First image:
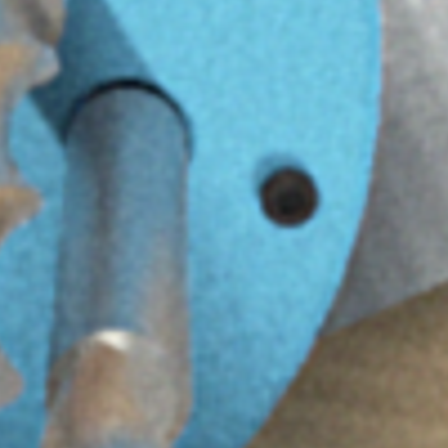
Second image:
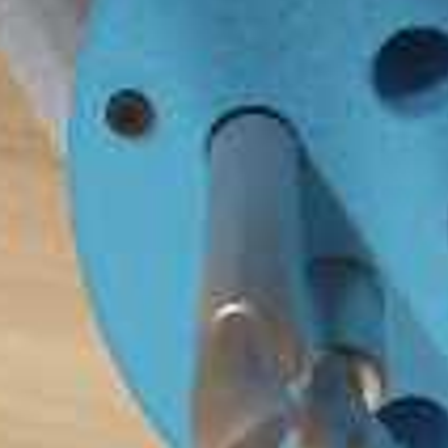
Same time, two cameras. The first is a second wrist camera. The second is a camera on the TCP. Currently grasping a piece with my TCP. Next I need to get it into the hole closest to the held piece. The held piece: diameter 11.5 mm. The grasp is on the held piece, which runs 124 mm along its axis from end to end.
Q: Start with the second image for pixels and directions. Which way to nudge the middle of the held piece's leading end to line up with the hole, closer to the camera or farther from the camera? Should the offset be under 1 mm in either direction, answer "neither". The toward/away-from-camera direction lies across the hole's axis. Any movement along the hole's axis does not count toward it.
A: neither

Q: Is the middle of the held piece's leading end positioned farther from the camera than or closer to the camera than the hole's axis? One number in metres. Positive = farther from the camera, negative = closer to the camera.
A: 0.000
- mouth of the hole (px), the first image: (127, 140)
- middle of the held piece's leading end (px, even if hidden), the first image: (127, 141)
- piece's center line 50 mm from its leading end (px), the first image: (119, 371)
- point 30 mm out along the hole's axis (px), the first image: (123, 267)
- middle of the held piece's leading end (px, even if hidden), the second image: (254, 153)
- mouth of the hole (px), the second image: (254, 153)
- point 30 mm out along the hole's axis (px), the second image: (251, 251)
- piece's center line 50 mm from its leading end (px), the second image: (248, 332)
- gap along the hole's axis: 0.000 m
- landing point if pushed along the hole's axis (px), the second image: (254, 153)
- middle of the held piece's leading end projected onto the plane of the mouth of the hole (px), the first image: (127, 140)
